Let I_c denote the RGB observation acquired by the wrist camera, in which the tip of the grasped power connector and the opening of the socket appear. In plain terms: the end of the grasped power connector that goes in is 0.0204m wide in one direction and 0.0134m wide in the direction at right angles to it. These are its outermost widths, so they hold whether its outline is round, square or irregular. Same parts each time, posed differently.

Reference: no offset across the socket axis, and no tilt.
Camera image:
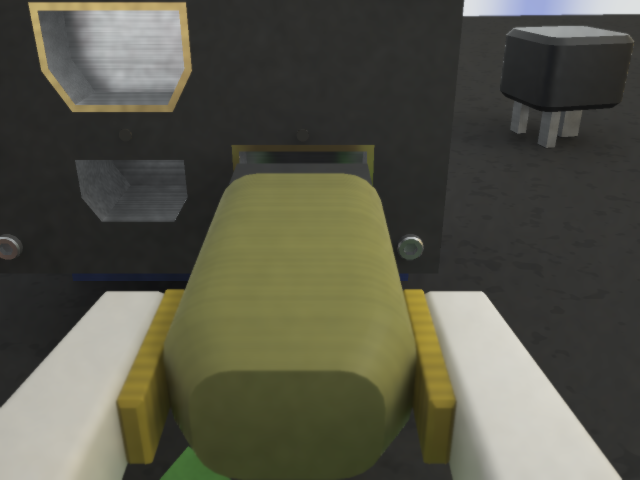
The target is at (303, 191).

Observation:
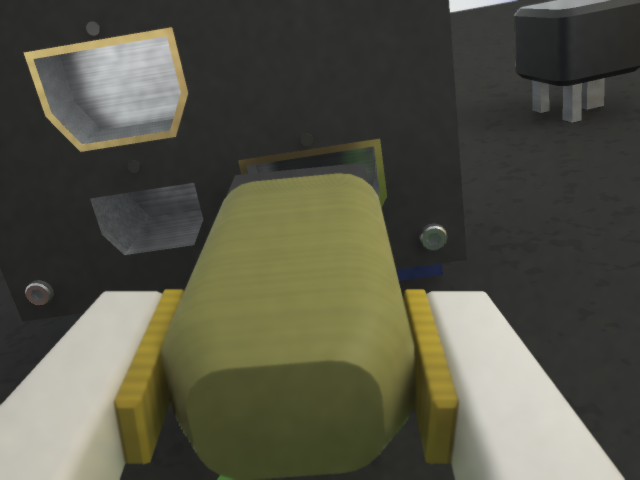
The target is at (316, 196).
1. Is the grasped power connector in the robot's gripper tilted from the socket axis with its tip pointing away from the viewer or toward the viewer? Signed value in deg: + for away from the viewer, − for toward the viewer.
0
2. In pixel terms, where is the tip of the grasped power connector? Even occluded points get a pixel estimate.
(304, 208)

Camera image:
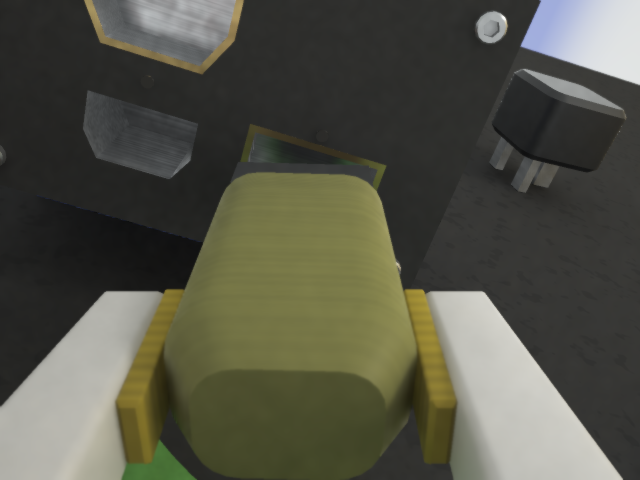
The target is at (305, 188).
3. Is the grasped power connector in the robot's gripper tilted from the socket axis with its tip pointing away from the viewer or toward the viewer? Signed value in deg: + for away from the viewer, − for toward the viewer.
3
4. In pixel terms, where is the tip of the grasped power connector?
(302, 202)

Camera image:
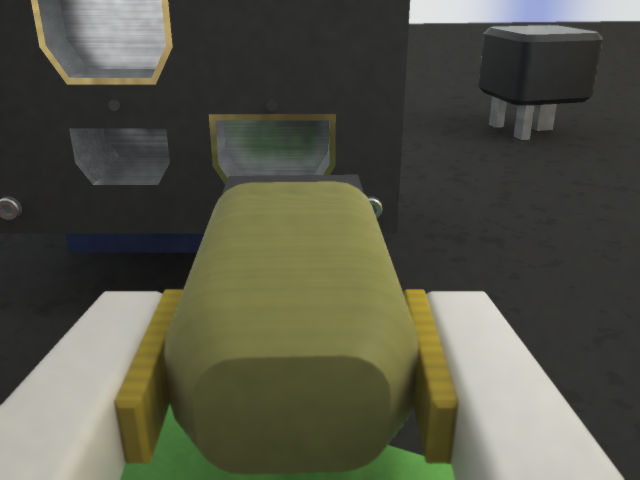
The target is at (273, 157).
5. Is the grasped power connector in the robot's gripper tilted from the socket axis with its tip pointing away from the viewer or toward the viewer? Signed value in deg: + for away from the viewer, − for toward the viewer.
3
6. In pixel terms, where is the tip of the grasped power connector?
(294, 214)

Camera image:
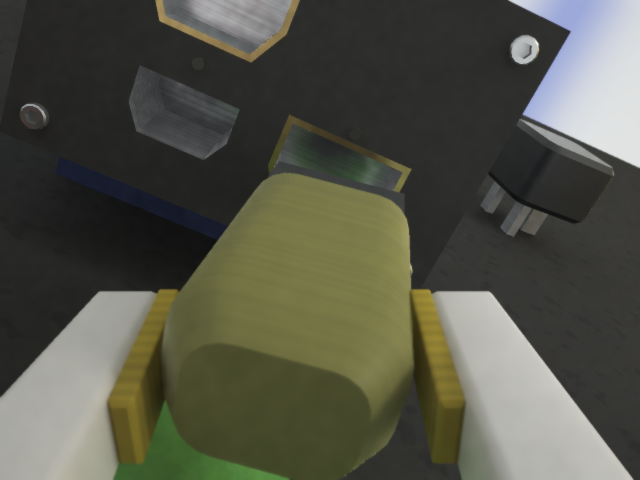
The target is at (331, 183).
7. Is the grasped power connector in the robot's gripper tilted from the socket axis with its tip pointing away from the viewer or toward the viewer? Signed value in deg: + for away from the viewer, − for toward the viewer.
2
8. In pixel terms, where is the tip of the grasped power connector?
(331, 215)

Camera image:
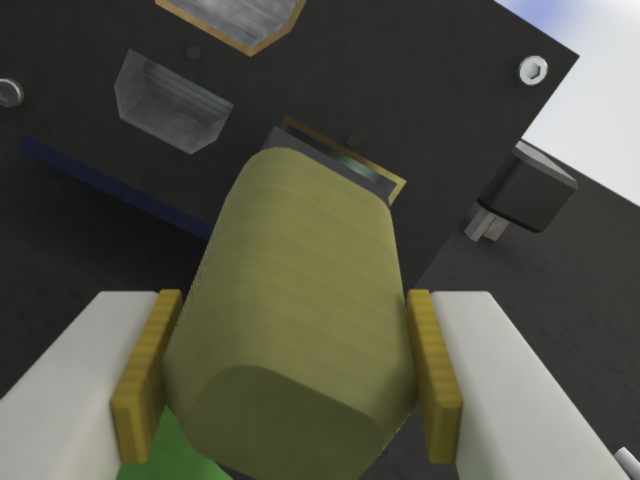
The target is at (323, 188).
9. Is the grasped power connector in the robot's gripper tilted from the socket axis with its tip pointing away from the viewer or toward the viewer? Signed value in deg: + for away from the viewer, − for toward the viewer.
-3
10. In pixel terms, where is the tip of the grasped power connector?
(310, 191)

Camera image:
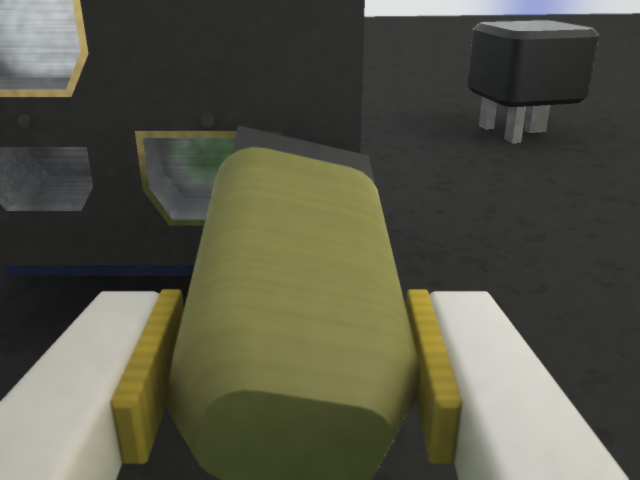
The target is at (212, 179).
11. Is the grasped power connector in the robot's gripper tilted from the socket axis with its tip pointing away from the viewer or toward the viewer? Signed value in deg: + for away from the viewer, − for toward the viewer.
-7
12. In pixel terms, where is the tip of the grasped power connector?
(294, 178)

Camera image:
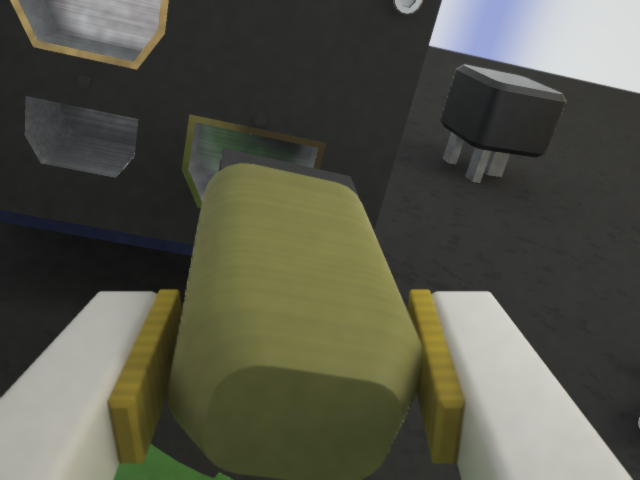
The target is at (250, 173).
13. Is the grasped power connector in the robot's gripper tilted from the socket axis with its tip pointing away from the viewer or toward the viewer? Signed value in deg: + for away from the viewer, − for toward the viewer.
0
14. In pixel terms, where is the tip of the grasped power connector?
(278, 200)
